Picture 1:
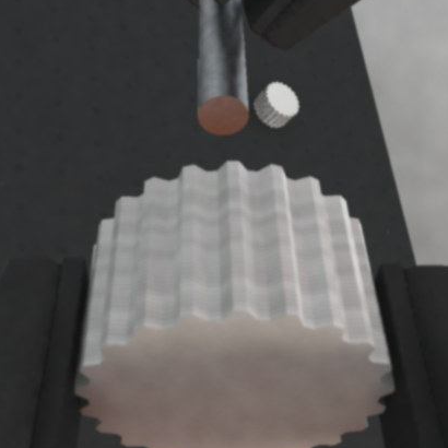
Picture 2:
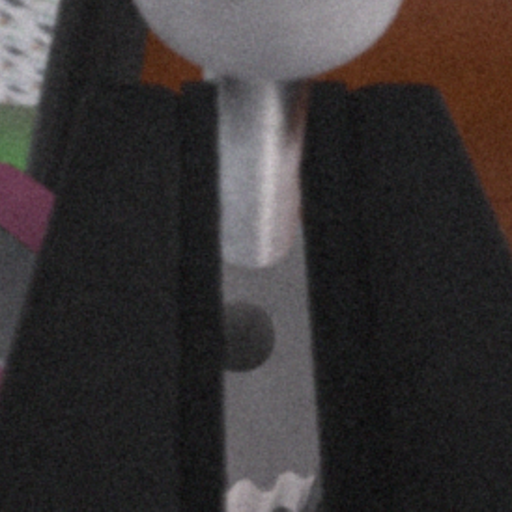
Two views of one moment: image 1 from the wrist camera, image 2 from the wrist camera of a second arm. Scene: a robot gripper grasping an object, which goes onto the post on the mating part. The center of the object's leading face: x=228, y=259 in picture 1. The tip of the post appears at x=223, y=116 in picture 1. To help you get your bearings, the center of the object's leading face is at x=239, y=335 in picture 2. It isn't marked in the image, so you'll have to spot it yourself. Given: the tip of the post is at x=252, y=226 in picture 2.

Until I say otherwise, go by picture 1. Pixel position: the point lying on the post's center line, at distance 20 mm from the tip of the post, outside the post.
x=226, y=220

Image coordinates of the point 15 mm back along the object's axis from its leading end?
x=233, y=376

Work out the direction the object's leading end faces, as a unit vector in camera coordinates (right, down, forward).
[-0.01, -0.75, 0.66]

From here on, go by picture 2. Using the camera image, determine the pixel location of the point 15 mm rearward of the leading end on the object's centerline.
x=237, y=376

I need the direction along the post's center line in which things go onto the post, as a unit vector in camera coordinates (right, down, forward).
[0.00, -0.54, -0.84]

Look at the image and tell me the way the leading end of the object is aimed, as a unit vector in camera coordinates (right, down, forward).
[0.01, -0.55, -0.84]

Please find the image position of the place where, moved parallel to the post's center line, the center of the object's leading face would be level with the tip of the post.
x=242, y=240

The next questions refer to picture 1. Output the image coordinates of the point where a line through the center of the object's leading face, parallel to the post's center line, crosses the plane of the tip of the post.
x=224, y=107

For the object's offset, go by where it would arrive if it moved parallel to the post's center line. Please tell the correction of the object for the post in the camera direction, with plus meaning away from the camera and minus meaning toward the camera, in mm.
+1.5 mm
